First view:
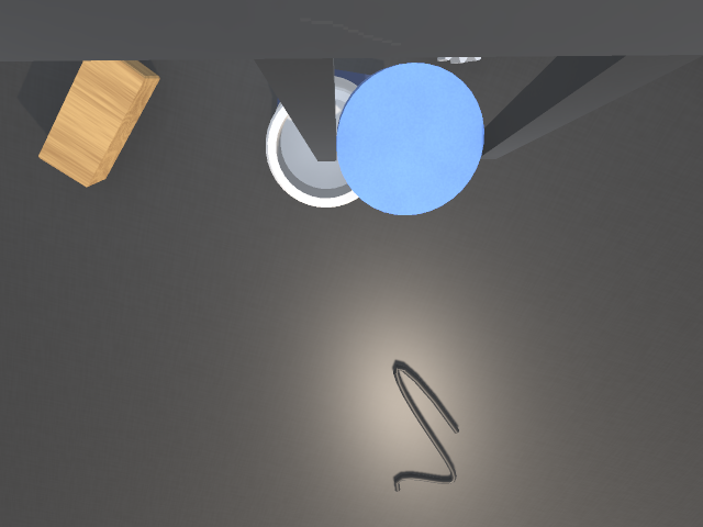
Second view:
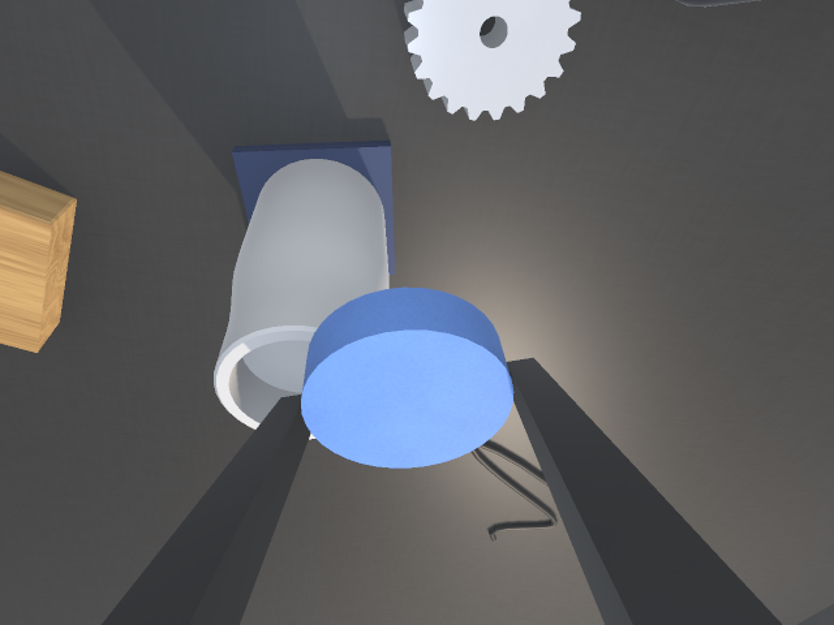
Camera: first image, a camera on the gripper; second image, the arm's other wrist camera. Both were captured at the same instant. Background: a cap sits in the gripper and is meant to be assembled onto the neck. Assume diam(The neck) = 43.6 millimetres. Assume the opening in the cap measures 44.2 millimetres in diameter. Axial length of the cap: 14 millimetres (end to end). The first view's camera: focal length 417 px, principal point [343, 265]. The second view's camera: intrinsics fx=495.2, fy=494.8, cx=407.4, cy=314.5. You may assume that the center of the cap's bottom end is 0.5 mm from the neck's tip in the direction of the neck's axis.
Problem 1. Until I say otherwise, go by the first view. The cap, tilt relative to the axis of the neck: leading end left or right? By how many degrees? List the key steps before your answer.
Leading end at [403, 138]
10 mm back along its center line: [408, 142]
If it were straight, that would be at [408, 142]
The difference has a component of 0.4 px left
At about 2.94 px/mm, that's 0.4 / 2.94 = 0.1 mm
Its tail end leans asin(0.1 / 10) = 1° that way, so its leading end points right
=> 1° right
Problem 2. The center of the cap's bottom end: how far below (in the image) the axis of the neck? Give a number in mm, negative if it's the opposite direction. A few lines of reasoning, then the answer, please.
Leading end at [403, 138], neck at [325, 150]
Gap along the axis ≈ 0.5 mm
Pushed straight on, it lands at [403, 138]
Its miss has a component of 11.5 px up in the image
Scale that way ≈ 2.84 px/mm
Offset = 11.5 / 2.84 = 4.0 mm
=> -4.0
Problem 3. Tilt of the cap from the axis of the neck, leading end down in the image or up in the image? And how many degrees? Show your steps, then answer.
Leading end at [403, 138]
10 mm back along its center line: [408, 142]
If it were straight, that would be at [408, 142]
The difference has a component of 0.2 px down in the image
At about 3.05 px/mm, that's 0.2 / 3.05 = 0.1 mm
Its tail end leans asin(0.1 / 10) = 1° that way, so its leading end points up in the image
=> 1° up
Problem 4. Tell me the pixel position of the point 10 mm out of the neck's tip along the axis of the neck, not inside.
[325, 154]
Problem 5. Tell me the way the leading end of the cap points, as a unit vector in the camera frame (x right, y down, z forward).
[-0.01, -0.41, 0.91]
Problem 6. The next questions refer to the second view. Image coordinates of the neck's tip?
[300, 390]
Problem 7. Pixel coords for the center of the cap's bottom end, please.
[405, 363]
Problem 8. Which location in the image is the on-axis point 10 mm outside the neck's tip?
[296, 421]
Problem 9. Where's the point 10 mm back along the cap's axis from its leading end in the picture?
[407, 394]
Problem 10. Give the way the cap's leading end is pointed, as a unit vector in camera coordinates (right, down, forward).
[-0.06, -0.64, 0.76]
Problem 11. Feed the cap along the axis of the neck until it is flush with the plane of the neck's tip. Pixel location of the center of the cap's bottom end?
[404, 362]
